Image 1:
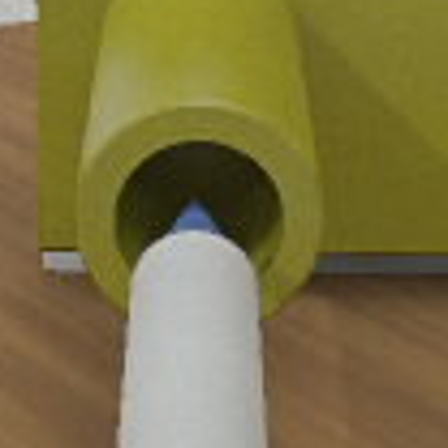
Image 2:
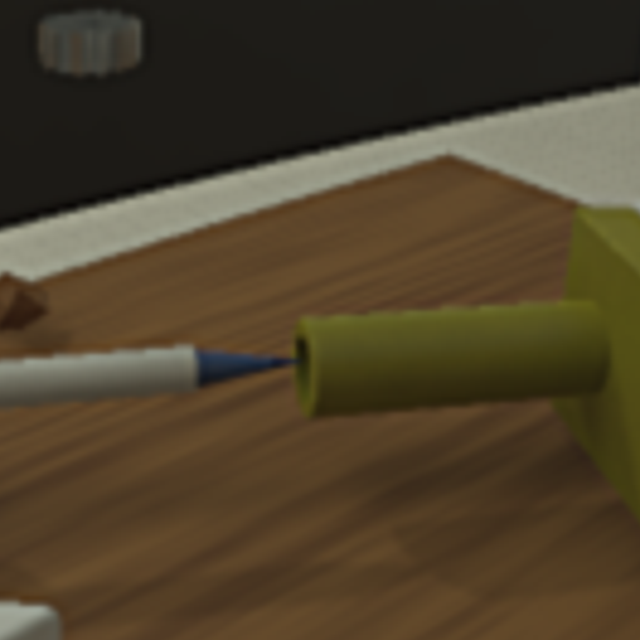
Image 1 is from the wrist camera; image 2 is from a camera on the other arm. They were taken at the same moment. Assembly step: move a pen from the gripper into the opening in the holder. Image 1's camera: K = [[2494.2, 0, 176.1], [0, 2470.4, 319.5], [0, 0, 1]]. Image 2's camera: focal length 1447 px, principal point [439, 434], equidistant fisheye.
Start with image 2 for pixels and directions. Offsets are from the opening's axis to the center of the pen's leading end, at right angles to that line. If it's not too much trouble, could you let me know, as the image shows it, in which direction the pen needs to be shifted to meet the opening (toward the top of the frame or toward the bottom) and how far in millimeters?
Toward the bottom of the frame, 2 mm
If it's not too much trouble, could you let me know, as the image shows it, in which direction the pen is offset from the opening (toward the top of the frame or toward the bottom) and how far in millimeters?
Toward the top of the frame, 2 mm
